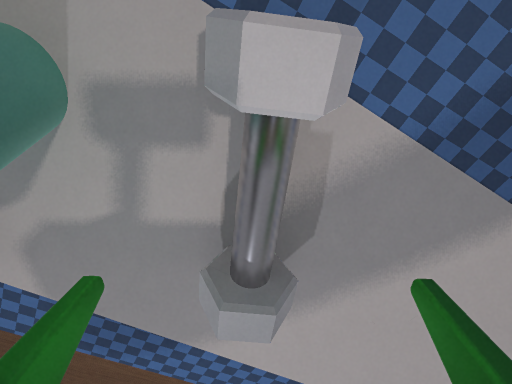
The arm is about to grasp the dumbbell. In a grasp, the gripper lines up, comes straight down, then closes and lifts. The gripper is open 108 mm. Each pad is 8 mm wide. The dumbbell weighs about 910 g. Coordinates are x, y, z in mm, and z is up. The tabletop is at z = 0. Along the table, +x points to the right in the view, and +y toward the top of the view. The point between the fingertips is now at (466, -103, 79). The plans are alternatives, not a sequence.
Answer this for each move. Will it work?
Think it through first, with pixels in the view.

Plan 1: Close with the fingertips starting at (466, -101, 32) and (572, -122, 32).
Open fingertips: (256, 206) and (459, 241)
Their height above the table: 32 mm
Way in: a finger hits the dumbbell at (256, 209).
Answer: No.

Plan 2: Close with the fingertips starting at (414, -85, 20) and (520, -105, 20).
Open fingertips: (152, 164) and (359, 199)
Their height above the table: 20 mm
Way in: clear.
The fingers overlap it by 18 mm from their tips.
Width at the pads: 24 mm
Once gripped, the pads press on it head-on.
Weight: about 910 g
Center of mass: (260, 201), 7 mm horizontally from the middle of where it's gripped
The pads can hold that.
Answer: Yes.

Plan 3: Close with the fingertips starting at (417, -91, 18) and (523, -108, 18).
Open fingertips: (160, 173) and (362, 203)
Their height above the table: 18 mm
Way in: clear.
The fingers overlap it by 20 mm from their tips.
Width at the pads: 24 mm
Once gripped, the pads press on it head-on.
Weight: about 910 g
Center of mass: (260, 201), 3 mm horizontally from the middle of where it's gripped
The pads can hold that.
Answer: Yes.
